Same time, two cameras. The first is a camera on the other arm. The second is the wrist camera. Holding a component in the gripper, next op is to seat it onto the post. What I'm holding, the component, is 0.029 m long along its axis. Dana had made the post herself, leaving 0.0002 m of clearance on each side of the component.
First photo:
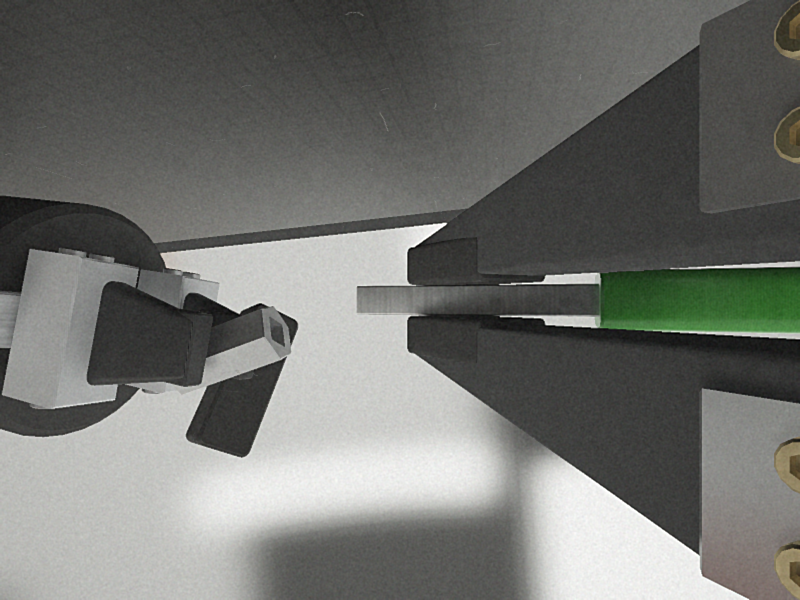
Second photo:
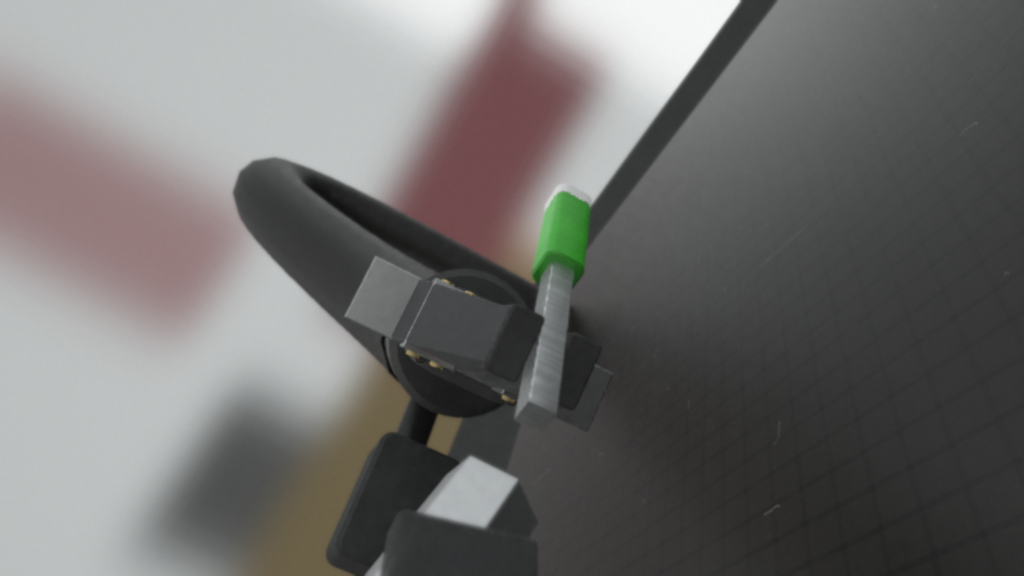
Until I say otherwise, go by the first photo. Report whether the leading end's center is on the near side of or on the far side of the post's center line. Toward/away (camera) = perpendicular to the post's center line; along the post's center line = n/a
Far side
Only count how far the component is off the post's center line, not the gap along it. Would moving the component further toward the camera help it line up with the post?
Yes
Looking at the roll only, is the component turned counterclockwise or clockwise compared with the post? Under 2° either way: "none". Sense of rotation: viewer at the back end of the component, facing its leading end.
Counterclockwise
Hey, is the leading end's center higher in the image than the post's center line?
No
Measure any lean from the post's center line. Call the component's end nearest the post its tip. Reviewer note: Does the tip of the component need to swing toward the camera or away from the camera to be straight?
The tip needs to swing 6° toward the camera.
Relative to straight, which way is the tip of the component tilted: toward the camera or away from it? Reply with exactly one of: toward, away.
away
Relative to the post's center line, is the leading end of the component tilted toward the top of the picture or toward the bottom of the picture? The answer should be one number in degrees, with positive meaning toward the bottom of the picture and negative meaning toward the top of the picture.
-20
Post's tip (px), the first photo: (361, 300)
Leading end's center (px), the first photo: (277, 331)
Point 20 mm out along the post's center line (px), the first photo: (283, 300)
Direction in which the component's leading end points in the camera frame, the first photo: [0.93, -0.33, -0.17]
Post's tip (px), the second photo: (535, 417)
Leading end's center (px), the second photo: (492, 496)
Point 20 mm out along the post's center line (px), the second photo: (521, 506)
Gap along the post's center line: 26.7 mm
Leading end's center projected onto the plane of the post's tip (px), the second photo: (516, 374)
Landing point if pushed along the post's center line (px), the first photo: (373, 334)
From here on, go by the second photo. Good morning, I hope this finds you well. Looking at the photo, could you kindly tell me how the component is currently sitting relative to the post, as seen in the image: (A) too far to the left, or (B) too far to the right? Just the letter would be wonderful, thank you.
A
